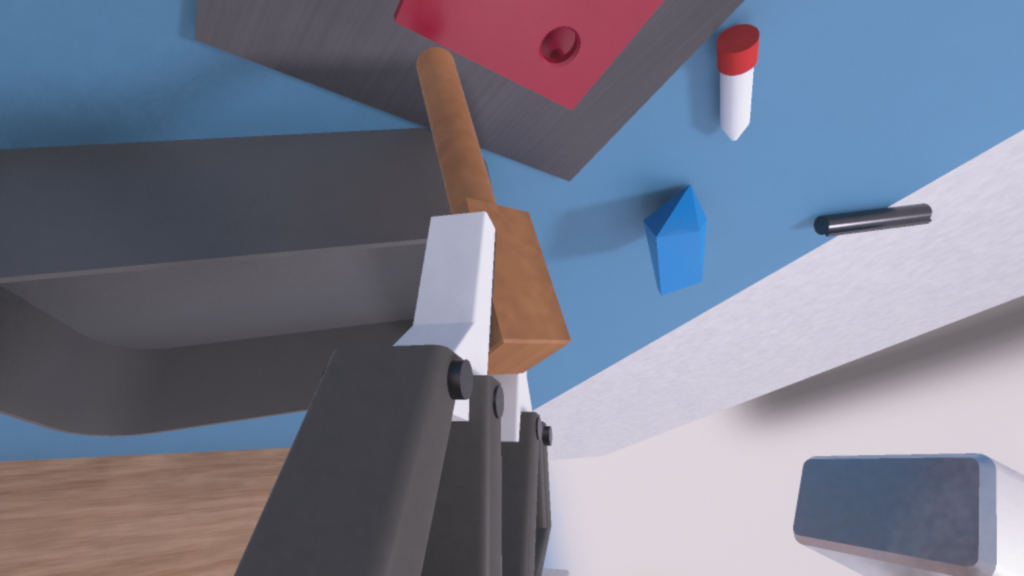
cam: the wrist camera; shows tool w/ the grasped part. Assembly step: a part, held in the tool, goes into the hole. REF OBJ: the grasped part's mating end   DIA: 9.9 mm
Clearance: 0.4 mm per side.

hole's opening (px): (559, 47)
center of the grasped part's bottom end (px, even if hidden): (434, 62)

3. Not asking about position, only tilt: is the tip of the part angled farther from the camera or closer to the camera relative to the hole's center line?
closer

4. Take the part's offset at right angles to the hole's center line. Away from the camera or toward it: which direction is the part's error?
Toward the camera.

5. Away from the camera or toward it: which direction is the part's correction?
Away from the camera.

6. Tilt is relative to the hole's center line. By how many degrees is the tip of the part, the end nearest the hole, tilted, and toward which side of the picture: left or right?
3.0° to the left

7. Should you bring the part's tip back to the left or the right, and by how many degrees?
The right, 3.0°
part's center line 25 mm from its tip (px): (453, 131)
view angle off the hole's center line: 35.9°
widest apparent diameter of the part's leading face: 31 px
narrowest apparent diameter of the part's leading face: 28 px

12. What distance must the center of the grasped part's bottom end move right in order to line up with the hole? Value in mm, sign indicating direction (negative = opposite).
34

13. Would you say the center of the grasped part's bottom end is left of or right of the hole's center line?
left
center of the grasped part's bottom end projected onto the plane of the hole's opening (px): (431, 42)
